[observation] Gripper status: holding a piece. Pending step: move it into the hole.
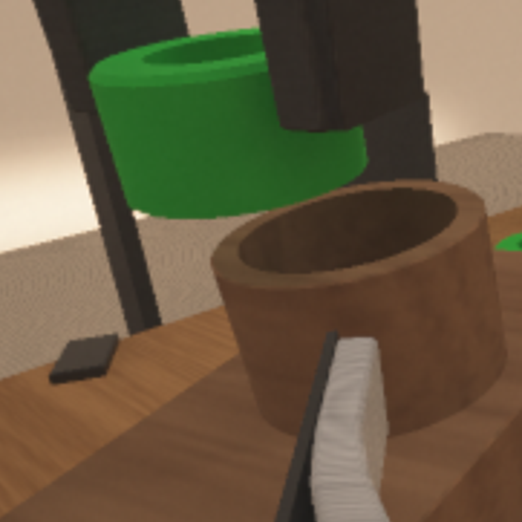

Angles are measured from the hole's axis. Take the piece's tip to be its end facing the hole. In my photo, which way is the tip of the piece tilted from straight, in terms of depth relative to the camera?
Away from the camera
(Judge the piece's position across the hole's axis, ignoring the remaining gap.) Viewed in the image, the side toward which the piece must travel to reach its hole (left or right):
Right
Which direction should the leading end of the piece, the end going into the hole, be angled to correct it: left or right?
right
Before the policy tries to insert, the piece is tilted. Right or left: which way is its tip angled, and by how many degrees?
Left, 3 degrees
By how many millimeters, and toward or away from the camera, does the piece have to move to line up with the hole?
3 mm away from the camera.
